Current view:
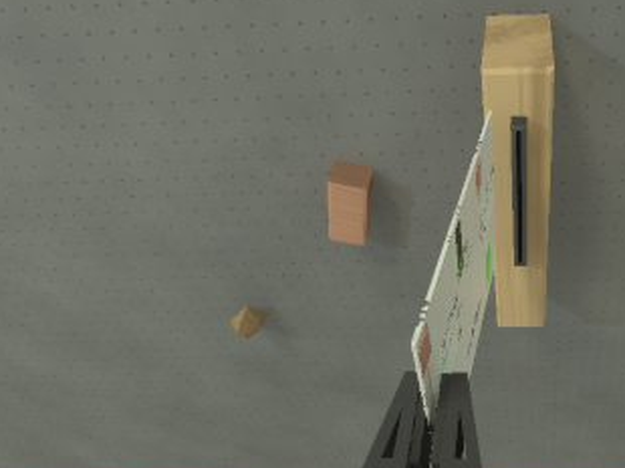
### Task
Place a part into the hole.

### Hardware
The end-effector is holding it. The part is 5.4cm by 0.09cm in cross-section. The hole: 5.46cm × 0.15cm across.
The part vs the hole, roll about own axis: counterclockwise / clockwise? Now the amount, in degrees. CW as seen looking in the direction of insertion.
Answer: 1.5 degrees clockwise

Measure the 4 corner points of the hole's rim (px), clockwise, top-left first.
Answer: (516, 134), (521, 134), (522, 262), (518, 262)

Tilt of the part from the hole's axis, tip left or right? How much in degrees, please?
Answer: 6.5 degrees right

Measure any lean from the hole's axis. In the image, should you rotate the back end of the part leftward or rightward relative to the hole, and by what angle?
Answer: Rightward, 6.5°

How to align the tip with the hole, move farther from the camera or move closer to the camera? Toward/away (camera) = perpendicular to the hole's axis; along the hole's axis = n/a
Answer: Farther

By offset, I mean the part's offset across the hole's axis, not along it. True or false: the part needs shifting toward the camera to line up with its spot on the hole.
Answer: False

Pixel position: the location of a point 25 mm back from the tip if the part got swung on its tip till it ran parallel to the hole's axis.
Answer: (489, 246)

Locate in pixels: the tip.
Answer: (492, 194)

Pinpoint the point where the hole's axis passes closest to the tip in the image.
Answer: (519, 226)

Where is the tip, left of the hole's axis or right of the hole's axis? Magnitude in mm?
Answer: 9.0 mm left

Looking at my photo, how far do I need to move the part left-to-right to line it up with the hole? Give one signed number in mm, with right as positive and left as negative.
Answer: +9.0 mm

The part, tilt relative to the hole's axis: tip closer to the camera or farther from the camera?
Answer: Farther

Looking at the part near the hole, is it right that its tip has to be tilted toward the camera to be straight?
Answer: Yes

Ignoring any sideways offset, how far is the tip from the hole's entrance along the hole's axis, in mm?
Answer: 11.8 mm

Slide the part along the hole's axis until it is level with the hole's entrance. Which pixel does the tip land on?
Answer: (493, 173)

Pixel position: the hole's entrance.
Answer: (519, 205)
